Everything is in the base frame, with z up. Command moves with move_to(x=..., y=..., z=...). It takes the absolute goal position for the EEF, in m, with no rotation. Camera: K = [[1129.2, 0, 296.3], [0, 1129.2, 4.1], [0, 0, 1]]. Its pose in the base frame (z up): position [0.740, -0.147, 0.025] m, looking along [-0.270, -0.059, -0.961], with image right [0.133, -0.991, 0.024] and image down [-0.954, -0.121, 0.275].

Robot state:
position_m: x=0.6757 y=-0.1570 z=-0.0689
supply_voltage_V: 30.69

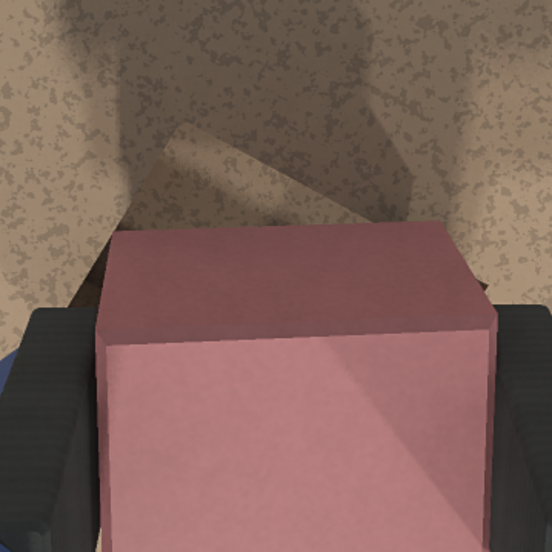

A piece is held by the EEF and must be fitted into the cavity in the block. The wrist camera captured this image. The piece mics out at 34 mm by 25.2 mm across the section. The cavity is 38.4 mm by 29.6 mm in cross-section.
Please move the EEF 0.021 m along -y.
move_to(x=0.6757, y=-0.1780, z=-0.0689)
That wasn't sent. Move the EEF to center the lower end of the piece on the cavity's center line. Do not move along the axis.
move_to(x=0.6760, y=-0.1560, z=-0.0689)
